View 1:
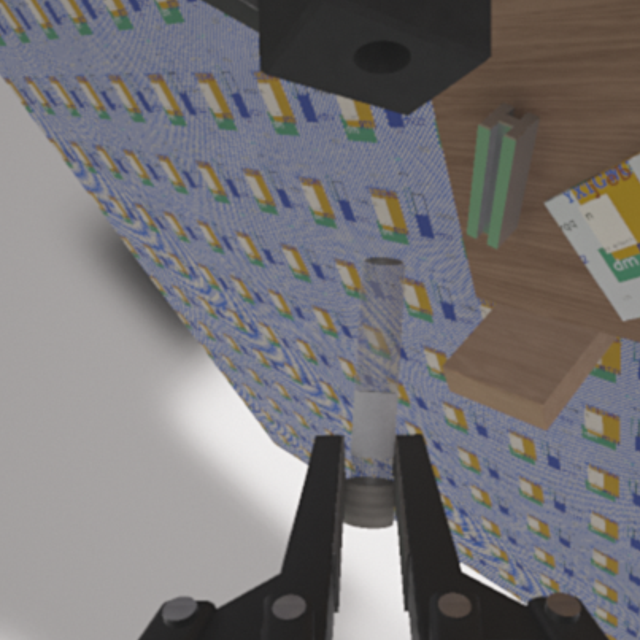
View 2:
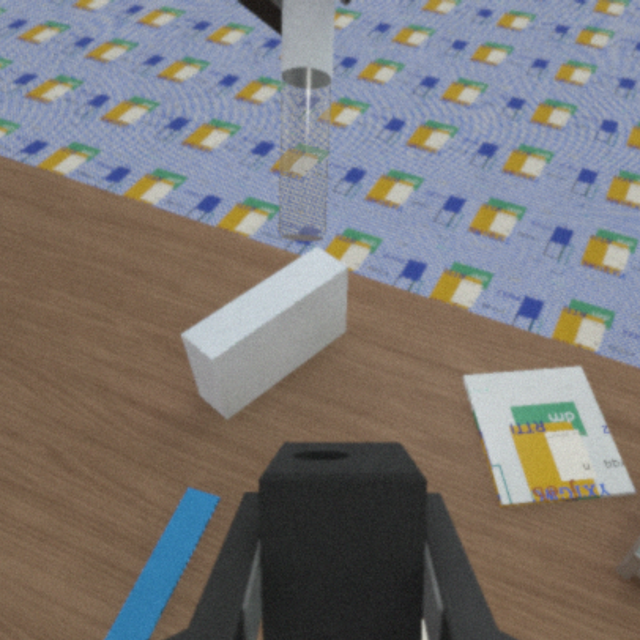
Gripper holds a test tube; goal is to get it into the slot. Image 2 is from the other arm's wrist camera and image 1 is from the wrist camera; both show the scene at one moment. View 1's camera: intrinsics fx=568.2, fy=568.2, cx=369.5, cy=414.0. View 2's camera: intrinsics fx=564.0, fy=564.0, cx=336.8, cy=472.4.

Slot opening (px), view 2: (321, 455)
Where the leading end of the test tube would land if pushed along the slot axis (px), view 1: (382, 46)

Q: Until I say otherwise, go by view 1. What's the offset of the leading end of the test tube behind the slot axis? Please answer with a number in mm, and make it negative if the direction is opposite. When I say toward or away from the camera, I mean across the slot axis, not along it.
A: -4.4

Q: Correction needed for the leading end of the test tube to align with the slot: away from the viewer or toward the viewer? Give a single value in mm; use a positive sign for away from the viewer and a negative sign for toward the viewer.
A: 4.4

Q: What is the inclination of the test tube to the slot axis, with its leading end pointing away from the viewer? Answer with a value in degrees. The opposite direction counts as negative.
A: -0.6
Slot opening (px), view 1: (382, 58)
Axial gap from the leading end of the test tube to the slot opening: 45.5 mm
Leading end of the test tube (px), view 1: (383, 261)

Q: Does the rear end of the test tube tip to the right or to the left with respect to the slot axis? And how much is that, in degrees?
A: Left, 3.8°

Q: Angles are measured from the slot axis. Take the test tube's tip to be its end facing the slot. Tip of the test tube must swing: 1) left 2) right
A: 1
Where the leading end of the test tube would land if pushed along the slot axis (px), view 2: (304, 457)
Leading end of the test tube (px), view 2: (302, 237)
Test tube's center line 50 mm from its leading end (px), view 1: (370, 487)
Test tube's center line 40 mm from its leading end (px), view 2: (308, 8)
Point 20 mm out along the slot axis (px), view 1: (382, 150)
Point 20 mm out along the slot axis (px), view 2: (321, 364)

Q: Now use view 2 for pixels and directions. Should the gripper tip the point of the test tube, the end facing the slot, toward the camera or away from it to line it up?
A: Toward the camera
